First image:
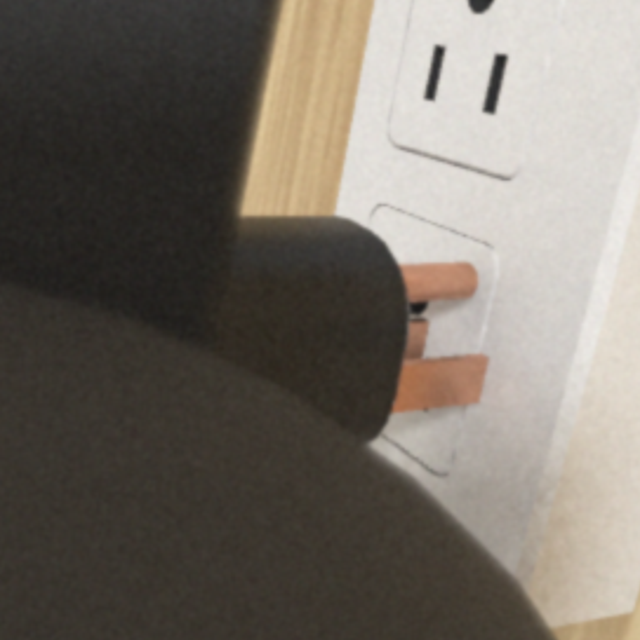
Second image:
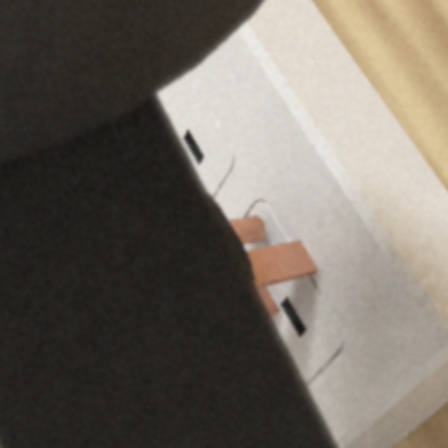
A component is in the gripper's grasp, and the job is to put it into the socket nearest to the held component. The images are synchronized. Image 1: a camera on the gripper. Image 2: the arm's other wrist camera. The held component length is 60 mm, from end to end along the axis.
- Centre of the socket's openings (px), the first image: (408, 334)
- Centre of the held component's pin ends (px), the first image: (460, 322)
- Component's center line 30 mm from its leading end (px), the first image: (256, 337)
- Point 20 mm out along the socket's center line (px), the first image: (286, 333)
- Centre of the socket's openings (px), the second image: (263, 314)
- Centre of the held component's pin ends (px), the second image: (274, 254)
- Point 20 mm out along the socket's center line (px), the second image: (175, 331)
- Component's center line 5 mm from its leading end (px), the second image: (254, 259)
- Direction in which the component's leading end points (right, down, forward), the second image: [0.76, -0.23, 0.61]
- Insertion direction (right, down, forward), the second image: [0.79, -0.17, 0.58]
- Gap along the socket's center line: 0.8 mm
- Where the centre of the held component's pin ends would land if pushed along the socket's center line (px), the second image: (277, 254)
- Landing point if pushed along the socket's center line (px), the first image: (464, 322)
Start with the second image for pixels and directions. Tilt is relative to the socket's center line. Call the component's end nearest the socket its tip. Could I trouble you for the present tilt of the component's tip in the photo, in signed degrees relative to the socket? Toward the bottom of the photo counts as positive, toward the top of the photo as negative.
-3°
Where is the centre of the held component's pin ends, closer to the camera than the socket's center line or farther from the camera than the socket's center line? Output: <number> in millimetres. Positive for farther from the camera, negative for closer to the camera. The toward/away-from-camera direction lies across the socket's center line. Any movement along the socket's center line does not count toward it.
-6.5
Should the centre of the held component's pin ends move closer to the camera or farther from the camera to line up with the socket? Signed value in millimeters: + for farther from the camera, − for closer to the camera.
6.5
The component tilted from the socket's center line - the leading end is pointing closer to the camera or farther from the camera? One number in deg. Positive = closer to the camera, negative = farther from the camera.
-2
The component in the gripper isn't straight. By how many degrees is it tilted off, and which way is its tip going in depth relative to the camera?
2°, tip away from the camera
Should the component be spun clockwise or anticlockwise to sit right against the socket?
anticlockwise
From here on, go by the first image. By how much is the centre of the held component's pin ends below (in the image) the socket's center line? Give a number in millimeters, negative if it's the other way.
-1.7
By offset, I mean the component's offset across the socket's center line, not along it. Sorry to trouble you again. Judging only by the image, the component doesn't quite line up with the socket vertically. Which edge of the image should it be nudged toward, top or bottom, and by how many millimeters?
Bottom, 1.7 mm
